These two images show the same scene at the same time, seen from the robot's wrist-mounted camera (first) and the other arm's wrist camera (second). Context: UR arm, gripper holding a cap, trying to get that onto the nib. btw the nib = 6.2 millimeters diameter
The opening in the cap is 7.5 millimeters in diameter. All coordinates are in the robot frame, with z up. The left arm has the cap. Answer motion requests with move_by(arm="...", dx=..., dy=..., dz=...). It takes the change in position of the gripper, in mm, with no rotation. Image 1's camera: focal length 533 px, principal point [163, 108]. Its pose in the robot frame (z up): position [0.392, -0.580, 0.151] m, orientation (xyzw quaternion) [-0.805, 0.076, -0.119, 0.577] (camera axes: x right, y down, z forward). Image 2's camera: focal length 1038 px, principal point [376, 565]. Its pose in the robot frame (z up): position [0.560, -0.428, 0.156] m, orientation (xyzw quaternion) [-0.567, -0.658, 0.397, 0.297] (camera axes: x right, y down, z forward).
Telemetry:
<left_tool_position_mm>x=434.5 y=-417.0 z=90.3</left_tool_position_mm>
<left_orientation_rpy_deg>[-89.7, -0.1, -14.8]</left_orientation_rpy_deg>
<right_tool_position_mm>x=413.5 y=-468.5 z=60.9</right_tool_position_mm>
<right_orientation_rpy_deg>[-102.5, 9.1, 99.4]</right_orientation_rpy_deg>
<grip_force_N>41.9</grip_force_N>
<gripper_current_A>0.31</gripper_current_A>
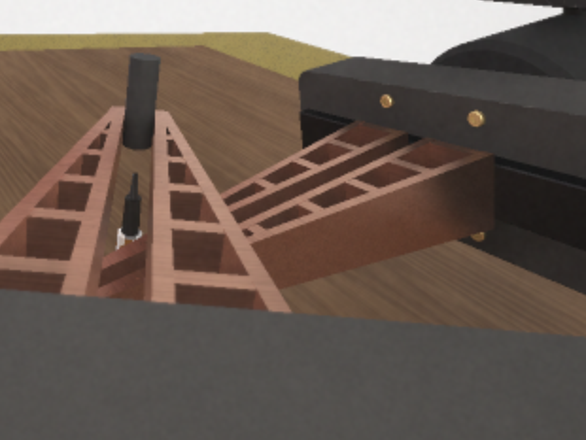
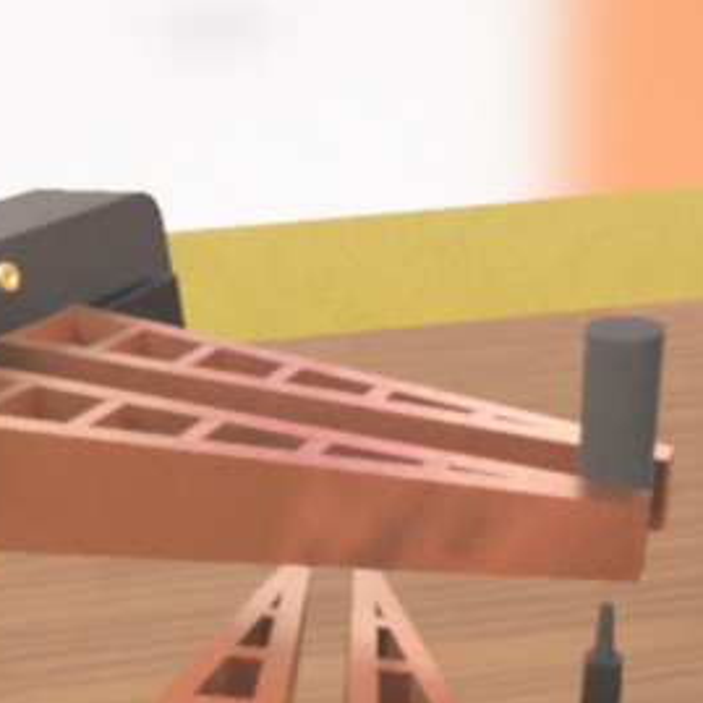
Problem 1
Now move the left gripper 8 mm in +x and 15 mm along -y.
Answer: move_by(arm="left", dx=8.0, dy=-15.0, dz=0.0)
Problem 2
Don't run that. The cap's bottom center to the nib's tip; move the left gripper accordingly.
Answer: move_by(arm="left", dx=0.5, dy=0.0, dz=-10.4)
